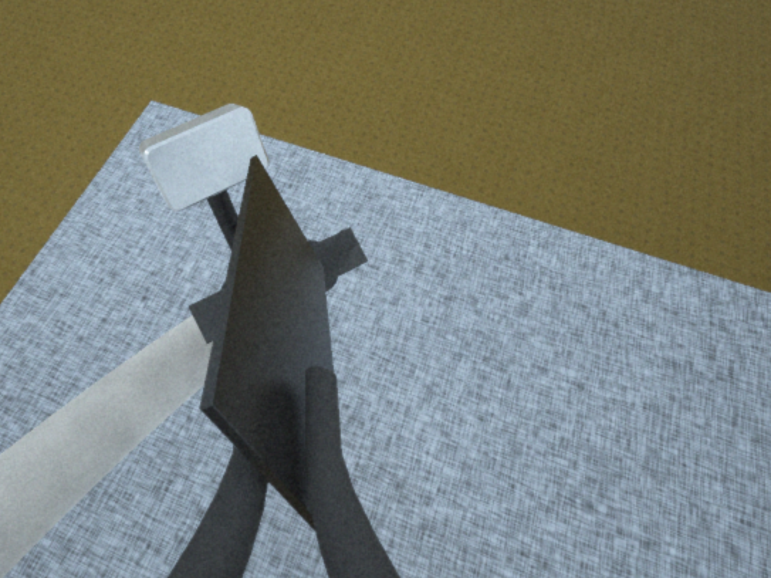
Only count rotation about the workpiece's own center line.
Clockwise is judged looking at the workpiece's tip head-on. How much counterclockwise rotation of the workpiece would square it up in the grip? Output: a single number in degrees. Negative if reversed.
+25.1
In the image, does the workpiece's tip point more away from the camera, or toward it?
away
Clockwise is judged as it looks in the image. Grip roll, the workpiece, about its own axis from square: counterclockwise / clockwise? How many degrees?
counterclockwise, 25.1°
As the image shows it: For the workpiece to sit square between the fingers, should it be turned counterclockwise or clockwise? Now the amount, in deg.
clockwise, 25.1°
